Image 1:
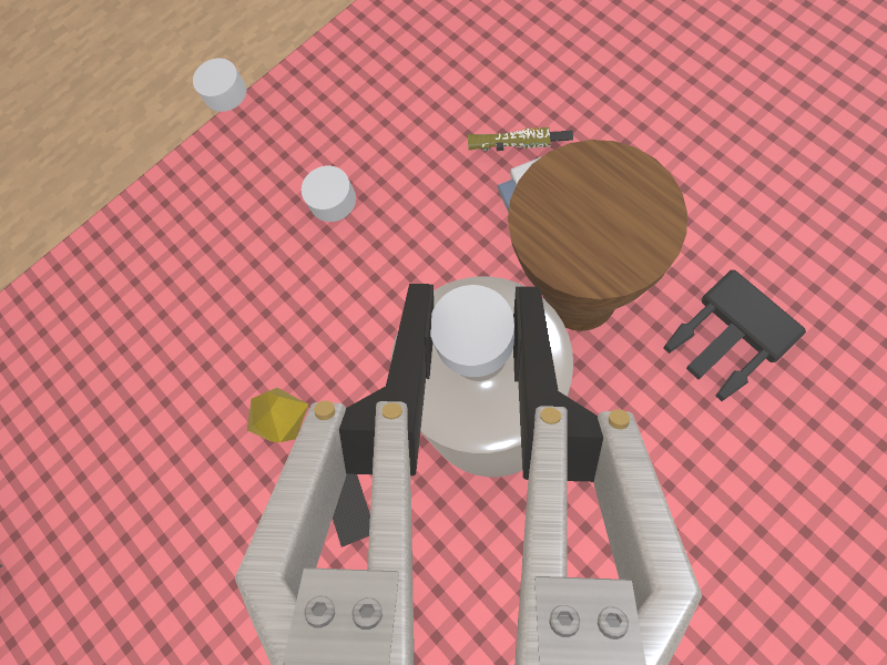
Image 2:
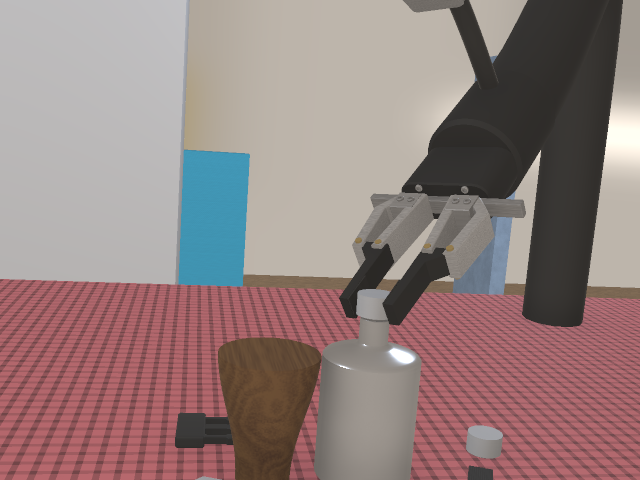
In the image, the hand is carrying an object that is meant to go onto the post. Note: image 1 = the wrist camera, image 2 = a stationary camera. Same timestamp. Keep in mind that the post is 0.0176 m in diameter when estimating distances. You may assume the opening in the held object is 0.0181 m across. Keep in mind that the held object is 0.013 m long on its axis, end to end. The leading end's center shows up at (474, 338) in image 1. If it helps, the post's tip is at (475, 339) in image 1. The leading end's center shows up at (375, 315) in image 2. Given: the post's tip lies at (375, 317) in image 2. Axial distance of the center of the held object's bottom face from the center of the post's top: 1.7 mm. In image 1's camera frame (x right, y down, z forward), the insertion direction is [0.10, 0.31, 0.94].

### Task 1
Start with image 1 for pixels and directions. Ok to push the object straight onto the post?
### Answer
Yes. It's lined up and straight, so slide it straight on.
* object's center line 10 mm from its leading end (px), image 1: (472, 327)
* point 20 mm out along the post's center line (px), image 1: (469, 317)
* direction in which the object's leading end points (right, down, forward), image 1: [0.09, 0.31, 0.95]
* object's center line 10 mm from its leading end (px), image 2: (376, 298)
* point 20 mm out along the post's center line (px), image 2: (377, 285)
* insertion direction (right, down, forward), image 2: [-0.07, 0.98, 0.17]
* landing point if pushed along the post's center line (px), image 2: (375, 317)
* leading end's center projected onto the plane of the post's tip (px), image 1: (475, 340)
